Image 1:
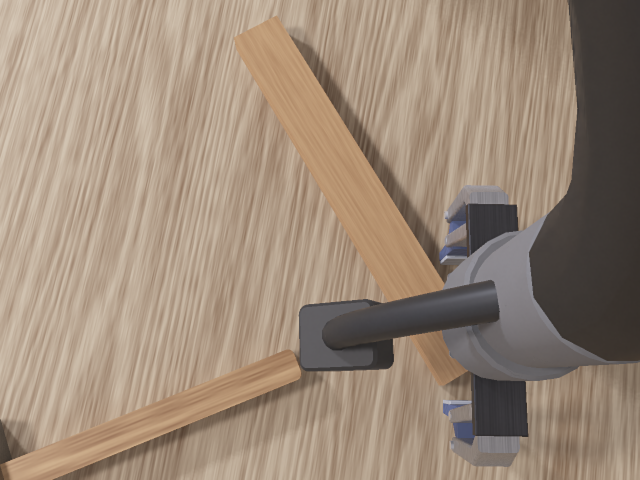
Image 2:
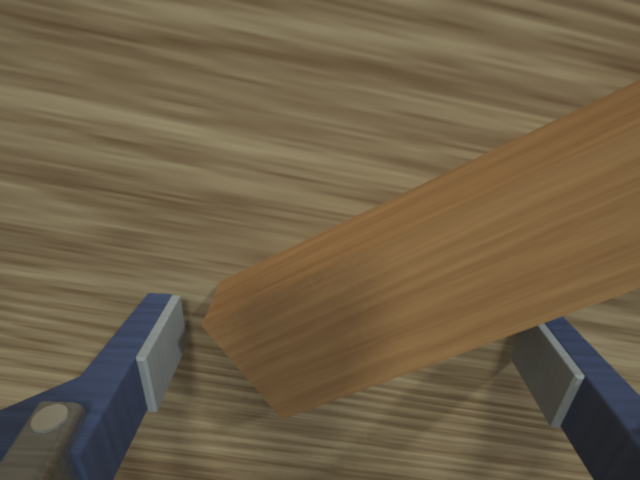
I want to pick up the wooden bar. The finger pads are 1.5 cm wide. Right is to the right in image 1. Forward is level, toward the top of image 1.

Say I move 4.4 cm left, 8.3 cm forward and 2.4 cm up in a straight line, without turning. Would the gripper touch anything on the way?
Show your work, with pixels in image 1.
Path of the gripper's tip: (453, 331) to (380, 186)
Height above the table: 0.4 cm to 2.8 cm
After 1.0 cm, a finger hits the wooden bar at (440, 384).
Answer: Yes
